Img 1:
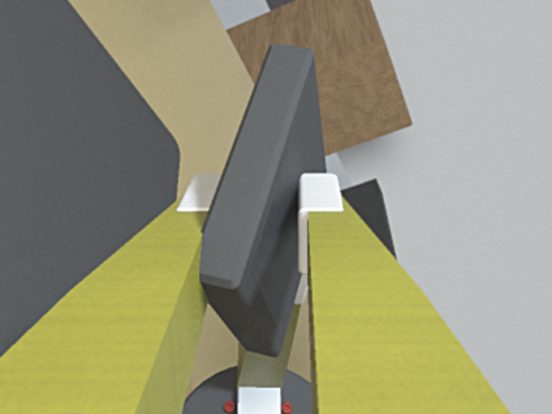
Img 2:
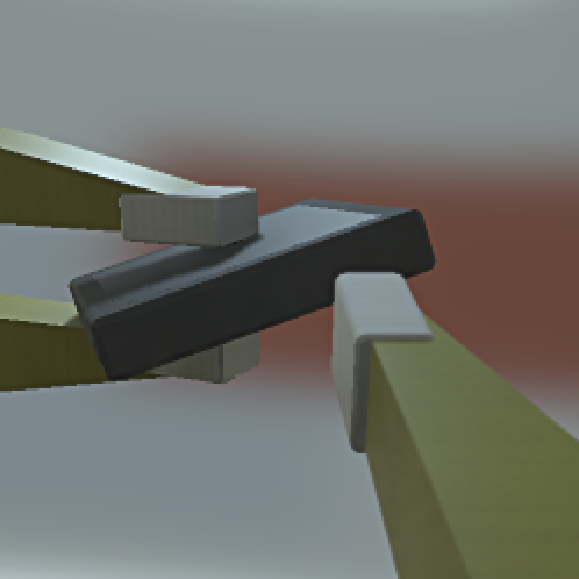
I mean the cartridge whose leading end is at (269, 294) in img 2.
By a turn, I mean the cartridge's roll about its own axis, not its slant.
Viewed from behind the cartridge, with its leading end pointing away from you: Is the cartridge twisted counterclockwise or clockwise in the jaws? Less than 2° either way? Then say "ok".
clockwise
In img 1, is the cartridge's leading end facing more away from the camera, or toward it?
away
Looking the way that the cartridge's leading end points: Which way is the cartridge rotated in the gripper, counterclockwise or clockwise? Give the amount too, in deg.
clockwise, 15°
